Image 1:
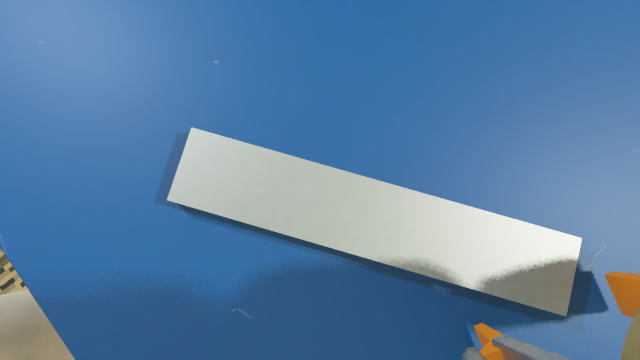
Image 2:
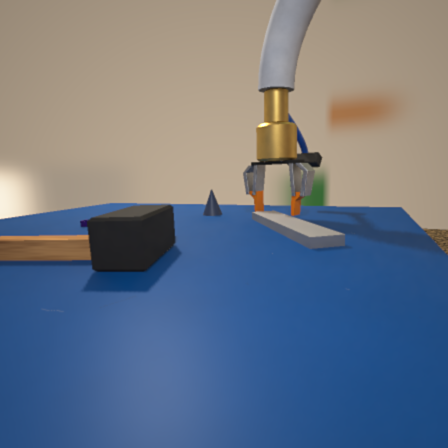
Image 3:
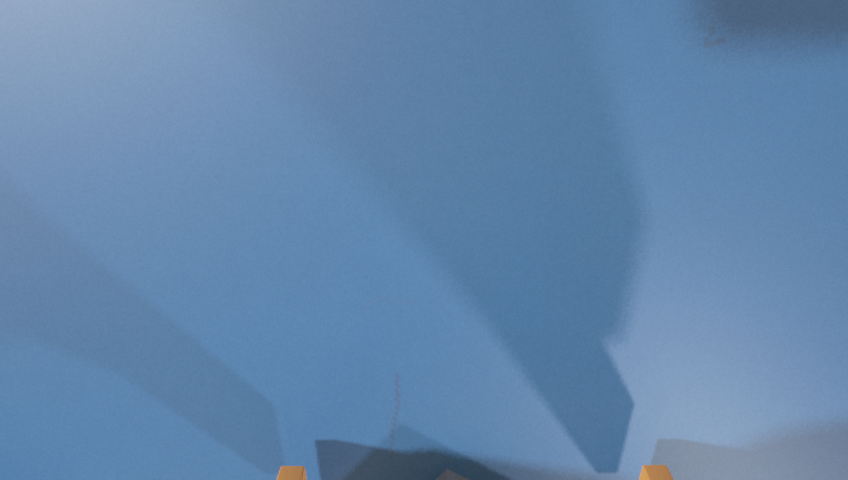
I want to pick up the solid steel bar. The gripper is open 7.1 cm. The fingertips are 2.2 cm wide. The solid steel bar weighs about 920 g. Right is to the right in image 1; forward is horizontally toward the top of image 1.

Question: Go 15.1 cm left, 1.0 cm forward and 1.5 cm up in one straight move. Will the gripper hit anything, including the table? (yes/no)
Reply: yes
